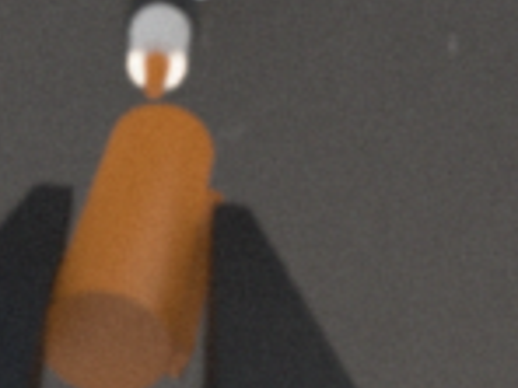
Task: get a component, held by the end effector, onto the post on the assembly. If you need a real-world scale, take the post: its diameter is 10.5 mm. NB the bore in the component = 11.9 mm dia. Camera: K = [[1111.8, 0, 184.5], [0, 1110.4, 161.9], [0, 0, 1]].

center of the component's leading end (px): (161, 149)
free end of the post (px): (154, 89)
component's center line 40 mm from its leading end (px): (113, 312)
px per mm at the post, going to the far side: 5.4
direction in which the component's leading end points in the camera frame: [0.13, -0.50, 0.86]
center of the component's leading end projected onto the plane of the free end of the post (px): (166, 90)
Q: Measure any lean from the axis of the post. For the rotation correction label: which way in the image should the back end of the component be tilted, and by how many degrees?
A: Right, 5.9°
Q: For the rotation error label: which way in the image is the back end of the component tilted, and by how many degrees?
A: Left, 5.9°
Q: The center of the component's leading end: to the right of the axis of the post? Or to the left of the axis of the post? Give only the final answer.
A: right
